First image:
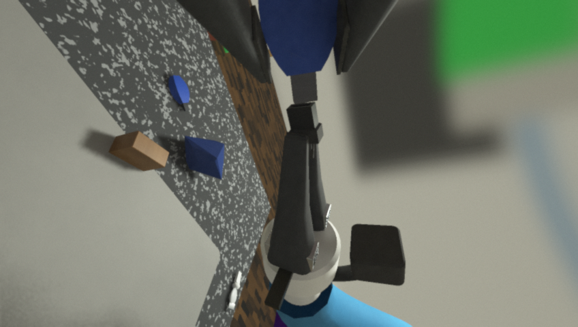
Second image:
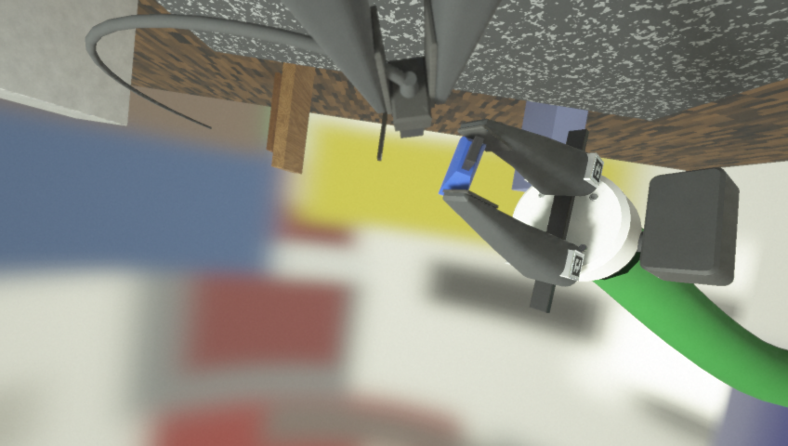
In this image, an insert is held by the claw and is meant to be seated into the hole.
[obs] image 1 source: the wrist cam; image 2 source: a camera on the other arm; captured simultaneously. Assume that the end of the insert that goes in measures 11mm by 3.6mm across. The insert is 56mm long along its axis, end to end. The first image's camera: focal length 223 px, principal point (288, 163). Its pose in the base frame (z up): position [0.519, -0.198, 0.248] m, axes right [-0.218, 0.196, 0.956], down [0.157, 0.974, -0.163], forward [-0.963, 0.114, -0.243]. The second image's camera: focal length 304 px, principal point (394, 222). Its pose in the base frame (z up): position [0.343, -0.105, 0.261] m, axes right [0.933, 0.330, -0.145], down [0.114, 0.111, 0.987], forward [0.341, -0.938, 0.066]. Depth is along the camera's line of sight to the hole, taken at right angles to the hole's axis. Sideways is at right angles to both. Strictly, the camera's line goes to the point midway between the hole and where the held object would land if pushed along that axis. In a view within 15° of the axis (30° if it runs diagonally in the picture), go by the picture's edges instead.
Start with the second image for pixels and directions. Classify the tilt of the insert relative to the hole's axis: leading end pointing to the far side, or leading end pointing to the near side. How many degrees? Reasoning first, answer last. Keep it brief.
Leading end at (475, 148)
50 mm back along its center line: (456, 177)
If it were straight, that would be at (456, 170)
The difference has a component of 7.5 px to the near side
At about 1.77 px/mm, that's 7.5 / 1.77 = 4.2 mm
Its rear end leans asin(4.2 / 50) = 5° that way, so its leading end points to the far side
Answer: 5° to the far side
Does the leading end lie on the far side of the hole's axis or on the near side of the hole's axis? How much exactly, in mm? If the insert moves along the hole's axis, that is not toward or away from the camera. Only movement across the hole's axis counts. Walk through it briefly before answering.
The second image: leading end at (475, 148), hole at (409, 116)
The first image: leading end at (305, 101), hole at (300, 105)
Let g be the gap along the axis, d the offset away from the second image's camera, and s the offset to the right in the second image
s ≈ 28.4 mm
In the second image it looks 13.1 mm out along the axis: 0.33 g - 0.88 d + 0.34 s = 13.1
In the first image it looks 1.2 mm out along the axis: 0.96 g - 0.02 d - 0.28 s = 1.2
Solving: g = 9.5 mm, d = -0.3 mm
Answer: 0.3 mm to the near side
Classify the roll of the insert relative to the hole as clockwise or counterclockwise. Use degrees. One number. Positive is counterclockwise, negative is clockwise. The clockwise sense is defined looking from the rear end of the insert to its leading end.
28
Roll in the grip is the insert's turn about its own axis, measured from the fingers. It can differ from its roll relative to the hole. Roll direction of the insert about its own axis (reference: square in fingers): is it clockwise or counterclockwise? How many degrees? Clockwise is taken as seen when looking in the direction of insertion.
7° counterclockwise
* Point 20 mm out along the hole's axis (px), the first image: (293, 70)
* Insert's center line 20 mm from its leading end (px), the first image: (301, 54)
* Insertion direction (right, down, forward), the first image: [0.21, 0.84, 0.49]
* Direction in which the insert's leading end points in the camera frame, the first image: [0.13, 0.84, 0.52]
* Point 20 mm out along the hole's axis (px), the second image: (409, 131)
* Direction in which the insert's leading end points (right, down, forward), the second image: [-0.05, -0.09, -0.99]
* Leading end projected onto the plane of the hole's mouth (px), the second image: (480, 142)
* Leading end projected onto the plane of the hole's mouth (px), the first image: (308, 120)
